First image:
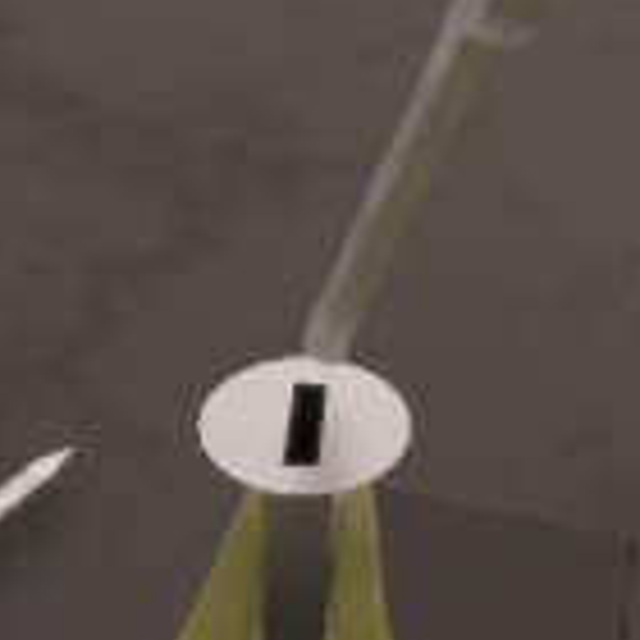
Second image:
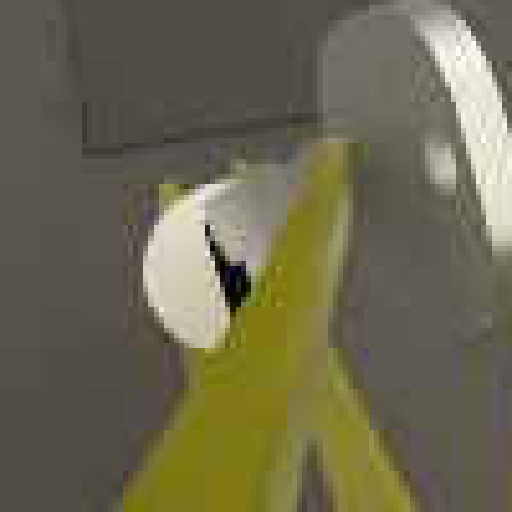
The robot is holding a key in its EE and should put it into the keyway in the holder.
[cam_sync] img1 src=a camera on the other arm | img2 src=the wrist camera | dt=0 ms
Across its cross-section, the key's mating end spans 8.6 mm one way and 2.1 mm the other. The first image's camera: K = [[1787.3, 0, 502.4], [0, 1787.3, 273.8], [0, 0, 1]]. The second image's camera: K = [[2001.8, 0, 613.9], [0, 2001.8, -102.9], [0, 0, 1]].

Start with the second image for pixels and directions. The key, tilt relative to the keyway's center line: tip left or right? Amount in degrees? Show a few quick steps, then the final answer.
Tip at [217, 212]
50 mm back along its center line: [469, 154]
If it were straight, that would be at [210, 186]
The difference has a component of 260.1 px right
At about 16.07 px/mm, that's 260.1 / 16.07 = 16.2 mm
Its rear end leans asin(16.2 / 50) = 19° that way, so its tip points left
So: left, 19 degrees
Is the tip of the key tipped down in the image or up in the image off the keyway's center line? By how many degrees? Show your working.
Tip at [217, 212]
50 mm back along its center line: [469, 154]
If it were straight, that would be at [210, 186]
The difference has a component of 37.0 px up in the image
At about 16.08 px/mm, that's 37.0 / 16.08 = 2.3 mm
Its rear end leans asin(2.3 / 50) = 3° that way, so its tip points down in the image
So: down, 3 degrees
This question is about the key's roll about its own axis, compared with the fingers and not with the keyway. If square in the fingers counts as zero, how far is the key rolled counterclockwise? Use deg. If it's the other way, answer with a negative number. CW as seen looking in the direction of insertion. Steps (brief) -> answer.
Across its tip, its midline runs from [213, 197] to [221, 227]
Square in the fingers, that would run from [218, 197] to [216, 227]
So it's rolled about 21° counterclockwise
So: +21
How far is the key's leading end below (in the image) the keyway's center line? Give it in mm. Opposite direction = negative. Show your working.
Tip at [217, 212], keyway at [230, 266]
Gap along the axis ≈ 2.9 mm
Pushed straight in, it lands at [217, 213]
Its miss has a component of 53.2 px up in the image
Scale that way ≈ 11.72 px/mm
Offset = 53.2 / 11.72 = 4.5 mm
So: -4.5
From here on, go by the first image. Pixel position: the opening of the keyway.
[305, 424]
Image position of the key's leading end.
[315, 349]
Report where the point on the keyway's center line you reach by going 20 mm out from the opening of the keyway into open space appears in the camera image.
[309, 182]
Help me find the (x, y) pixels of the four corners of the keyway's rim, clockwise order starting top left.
[293, 382], [328, 384], [317, 467], [281, 465]
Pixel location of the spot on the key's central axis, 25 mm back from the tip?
[448, 75]
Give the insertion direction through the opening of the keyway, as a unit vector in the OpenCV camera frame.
[-0.08, 0.81, 0.58]
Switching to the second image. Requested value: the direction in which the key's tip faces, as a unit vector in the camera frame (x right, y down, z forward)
[-0.49, 0.21, 0.85]
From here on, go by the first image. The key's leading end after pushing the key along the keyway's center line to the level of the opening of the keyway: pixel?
[315, 381]
